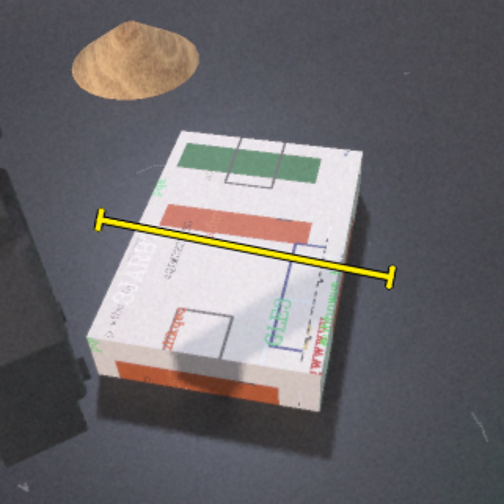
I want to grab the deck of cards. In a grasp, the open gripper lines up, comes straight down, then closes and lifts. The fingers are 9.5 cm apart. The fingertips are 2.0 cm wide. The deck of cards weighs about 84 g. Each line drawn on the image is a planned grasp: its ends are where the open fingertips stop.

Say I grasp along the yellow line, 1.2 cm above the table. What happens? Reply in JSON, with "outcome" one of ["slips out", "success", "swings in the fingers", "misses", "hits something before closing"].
{"outcome": "success"}
